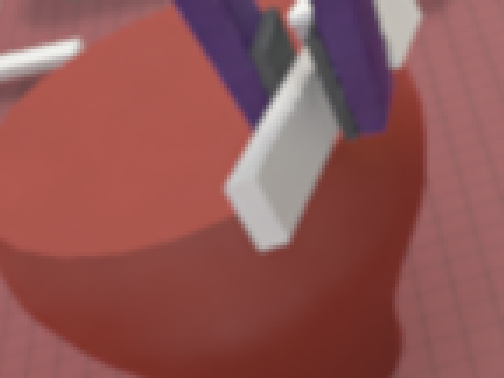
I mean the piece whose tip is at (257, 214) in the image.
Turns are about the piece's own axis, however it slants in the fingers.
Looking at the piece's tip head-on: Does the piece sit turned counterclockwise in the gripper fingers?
Yes
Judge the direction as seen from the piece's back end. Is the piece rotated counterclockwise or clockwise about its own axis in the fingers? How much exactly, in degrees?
Clockwise, 9.1°
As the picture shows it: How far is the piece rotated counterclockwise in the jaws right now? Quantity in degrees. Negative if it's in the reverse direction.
9.1
